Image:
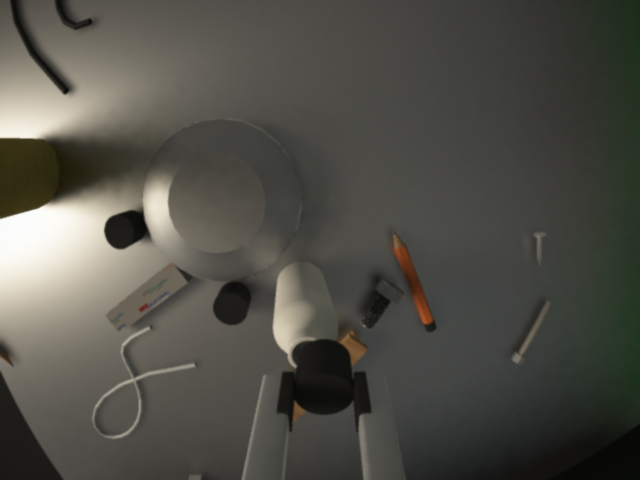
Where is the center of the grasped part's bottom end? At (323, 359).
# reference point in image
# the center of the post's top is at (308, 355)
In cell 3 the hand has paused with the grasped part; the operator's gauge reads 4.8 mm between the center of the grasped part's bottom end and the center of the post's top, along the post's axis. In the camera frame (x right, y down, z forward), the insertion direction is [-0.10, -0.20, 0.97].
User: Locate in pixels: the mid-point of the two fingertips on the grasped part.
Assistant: (323, 382)

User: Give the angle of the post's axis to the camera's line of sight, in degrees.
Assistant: 32 deg

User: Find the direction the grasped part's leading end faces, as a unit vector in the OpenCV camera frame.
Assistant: [0.00, -0.32, 0.95]

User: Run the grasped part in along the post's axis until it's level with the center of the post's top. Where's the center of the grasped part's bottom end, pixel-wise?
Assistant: (323, 354)

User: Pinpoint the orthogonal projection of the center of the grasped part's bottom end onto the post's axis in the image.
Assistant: (309, 360)

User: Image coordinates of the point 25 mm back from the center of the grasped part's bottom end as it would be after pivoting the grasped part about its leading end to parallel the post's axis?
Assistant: (329, 389)

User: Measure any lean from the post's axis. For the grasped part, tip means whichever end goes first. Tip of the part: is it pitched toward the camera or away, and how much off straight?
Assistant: Toward, 6°

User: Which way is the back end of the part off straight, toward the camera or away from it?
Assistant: Away from the camera, by 6°.

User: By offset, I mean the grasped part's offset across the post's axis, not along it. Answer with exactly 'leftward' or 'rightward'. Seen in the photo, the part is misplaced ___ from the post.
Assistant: rightward

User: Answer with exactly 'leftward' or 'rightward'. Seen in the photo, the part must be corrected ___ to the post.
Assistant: leftward

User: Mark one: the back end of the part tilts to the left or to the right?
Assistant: left

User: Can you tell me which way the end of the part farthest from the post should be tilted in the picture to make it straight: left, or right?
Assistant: Right

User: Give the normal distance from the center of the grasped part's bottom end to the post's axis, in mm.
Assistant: 7.2 mm
